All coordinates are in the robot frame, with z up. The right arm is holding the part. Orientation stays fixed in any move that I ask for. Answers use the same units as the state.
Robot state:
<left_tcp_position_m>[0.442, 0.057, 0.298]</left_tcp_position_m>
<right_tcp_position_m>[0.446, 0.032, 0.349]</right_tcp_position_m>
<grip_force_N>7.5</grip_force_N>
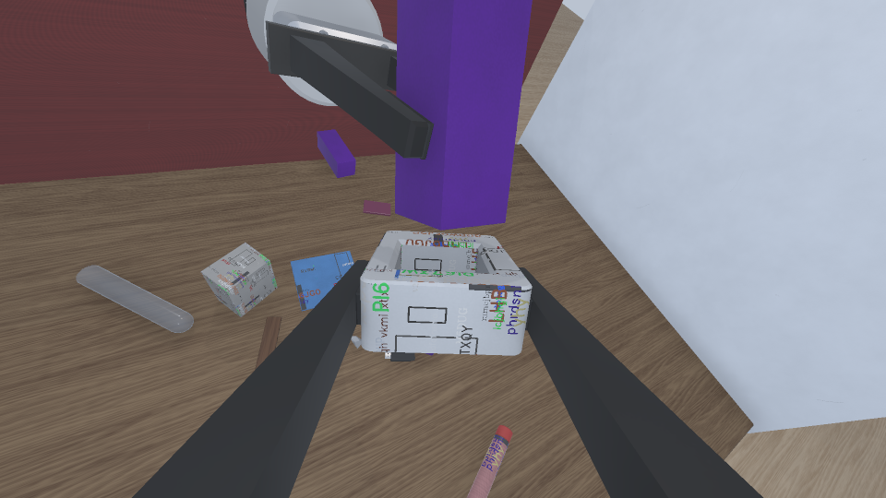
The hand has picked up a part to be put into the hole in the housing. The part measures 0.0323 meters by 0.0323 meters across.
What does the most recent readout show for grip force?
7.5 N
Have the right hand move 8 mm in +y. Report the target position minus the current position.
[0.000, 0.008, 0.000]
